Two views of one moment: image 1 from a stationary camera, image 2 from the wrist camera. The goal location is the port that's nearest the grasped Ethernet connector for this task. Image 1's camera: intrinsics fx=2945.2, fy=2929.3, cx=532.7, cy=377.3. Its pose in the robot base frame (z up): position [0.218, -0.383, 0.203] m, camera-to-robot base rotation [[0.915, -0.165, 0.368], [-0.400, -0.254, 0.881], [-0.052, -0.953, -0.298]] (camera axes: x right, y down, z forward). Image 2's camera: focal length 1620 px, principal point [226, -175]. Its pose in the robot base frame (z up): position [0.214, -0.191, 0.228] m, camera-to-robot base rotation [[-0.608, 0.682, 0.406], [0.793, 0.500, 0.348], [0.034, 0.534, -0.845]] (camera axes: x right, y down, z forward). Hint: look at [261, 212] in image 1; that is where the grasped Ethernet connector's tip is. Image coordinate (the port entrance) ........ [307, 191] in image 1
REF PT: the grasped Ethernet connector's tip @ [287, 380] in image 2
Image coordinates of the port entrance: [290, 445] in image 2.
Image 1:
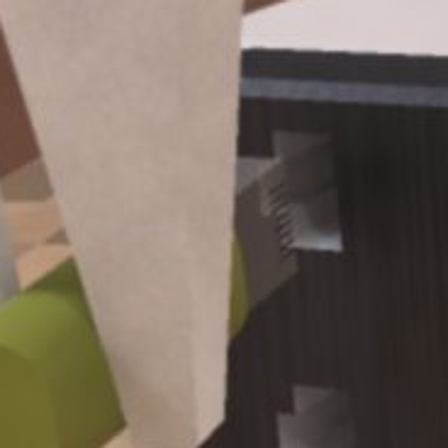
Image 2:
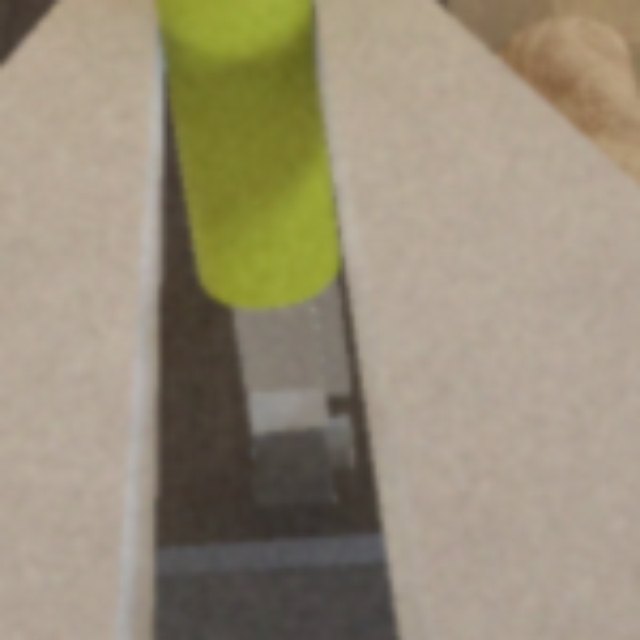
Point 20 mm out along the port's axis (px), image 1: [201, 240]
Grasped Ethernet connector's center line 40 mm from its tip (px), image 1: [56, 373]
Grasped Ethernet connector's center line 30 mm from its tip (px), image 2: [247, 104]
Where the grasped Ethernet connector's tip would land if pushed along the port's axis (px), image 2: [290, 445]
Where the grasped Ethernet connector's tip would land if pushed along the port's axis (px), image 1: [307, 191]

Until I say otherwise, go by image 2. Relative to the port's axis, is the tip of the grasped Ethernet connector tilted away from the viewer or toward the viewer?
Toward

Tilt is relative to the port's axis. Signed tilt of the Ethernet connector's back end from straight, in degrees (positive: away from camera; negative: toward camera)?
+6.3°

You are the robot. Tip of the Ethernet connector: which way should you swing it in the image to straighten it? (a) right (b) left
b
